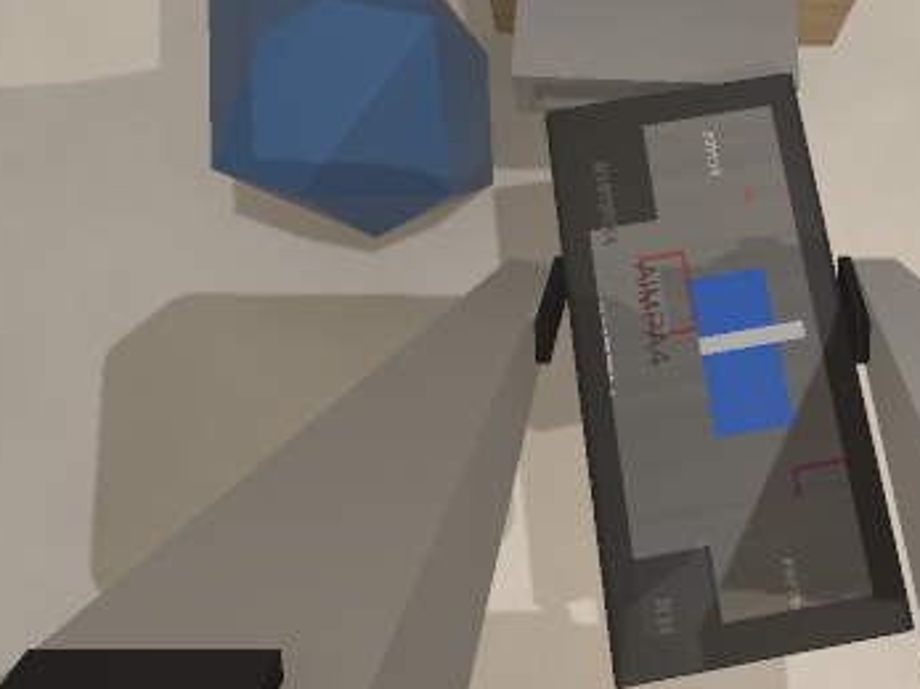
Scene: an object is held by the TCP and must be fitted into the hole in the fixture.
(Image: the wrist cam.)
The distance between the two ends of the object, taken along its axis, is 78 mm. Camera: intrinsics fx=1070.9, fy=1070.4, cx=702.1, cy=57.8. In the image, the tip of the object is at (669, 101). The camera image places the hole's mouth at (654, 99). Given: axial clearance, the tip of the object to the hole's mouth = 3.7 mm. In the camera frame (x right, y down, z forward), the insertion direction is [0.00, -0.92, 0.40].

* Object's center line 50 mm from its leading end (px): (726, 431)
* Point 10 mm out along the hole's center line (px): (652, 156)
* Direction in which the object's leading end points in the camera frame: [-0.17, -0.91, 0.38]
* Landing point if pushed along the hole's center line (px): (670, 79)
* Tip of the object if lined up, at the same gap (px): (653, 120)
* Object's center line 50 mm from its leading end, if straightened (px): (665, 437)
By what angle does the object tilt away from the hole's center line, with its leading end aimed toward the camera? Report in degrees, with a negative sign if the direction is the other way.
0
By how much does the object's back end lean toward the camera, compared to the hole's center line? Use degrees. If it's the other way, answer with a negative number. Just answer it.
0
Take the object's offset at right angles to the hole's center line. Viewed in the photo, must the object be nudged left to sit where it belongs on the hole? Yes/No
Yes
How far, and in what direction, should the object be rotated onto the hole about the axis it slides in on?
6 degrees clockwise
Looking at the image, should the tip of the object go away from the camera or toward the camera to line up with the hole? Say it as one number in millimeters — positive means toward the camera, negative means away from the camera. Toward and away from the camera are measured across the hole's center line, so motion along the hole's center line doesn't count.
-9.0
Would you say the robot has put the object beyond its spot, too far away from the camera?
No
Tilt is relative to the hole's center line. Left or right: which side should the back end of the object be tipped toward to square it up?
Left
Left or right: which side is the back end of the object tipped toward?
Right
